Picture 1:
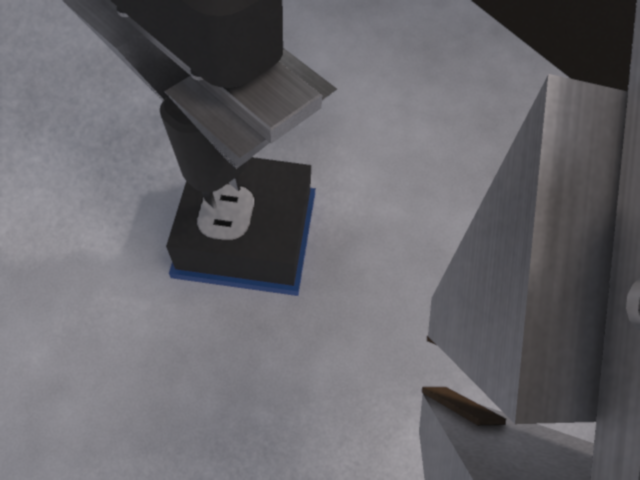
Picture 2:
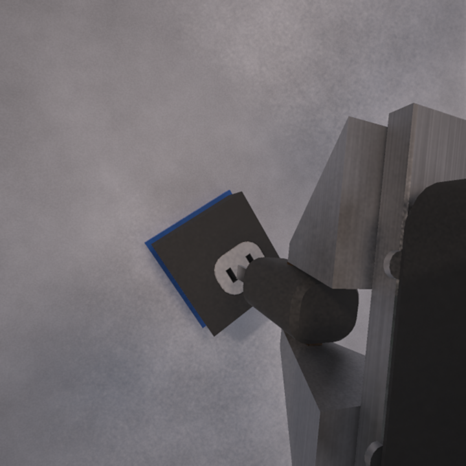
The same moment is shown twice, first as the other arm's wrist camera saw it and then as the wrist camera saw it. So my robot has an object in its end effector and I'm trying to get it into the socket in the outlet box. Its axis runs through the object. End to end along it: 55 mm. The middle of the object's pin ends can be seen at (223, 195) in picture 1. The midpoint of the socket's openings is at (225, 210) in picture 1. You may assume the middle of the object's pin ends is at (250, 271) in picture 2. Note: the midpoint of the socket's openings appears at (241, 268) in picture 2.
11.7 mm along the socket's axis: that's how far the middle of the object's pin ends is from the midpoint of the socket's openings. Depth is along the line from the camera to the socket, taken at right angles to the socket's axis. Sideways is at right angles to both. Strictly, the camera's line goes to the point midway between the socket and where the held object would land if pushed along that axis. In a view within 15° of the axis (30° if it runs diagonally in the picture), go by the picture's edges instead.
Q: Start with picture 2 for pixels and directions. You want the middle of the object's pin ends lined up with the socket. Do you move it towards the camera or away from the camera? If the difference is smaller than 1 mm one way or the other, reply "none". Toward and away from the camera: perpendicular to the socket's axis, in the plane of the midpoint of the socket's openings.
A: none
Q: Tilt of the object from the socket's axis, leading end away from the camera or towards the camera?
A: towards
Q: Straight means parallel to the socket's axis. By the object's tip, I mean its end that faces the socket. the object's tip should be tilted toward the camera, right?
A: no
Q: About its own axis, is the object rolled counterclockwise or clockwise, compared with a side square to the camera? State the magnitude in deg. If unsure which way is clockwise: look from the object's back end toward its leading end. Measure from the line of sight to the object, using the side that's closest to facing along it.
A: 22 deg counterclockwise
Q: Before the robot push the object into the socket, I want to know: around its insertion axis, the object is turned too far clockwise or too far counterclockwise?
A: Too far clockwise
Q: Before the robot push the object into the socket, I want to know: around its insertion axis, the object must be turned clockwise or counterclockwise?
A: Counterclockwise
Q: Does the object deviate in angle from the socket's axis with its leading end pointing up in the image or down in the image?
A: up
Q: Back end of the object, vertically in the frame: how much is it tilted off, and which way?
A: 2°, down
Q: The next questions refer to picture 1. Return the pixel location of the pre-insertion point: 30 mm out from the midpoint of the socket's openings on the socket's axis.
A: (218, 169)
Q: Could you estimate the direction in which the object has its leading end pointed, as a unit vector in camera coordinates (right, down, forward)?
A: [0.01, 0.50, 0.86]
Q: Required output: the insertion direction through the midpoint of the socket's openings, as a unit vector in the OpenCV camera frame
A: [-0.04, 0.49, 0.87]
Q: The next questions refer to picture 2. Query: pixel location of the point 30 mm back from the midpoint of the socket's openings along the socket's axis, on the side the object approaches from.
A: (268, 279)
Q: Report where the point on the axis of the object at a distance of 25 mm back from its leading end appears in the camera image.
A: (277, 285)
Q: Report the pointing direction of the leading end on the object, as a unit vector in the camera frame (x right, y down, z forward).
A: [-0.36, -0.08, 0.93]
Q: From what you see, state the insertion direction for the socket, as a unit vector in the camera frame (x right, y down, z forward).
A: [-0.33, -0.03, 0.94]
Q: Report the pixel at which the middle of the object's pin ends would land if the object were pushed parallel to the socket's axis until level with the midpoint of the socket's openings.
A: (241, 268)
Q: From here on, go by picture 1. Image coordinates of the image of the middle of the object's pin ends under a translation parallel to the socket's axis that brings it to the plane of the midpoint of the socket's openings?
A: (225, 210)
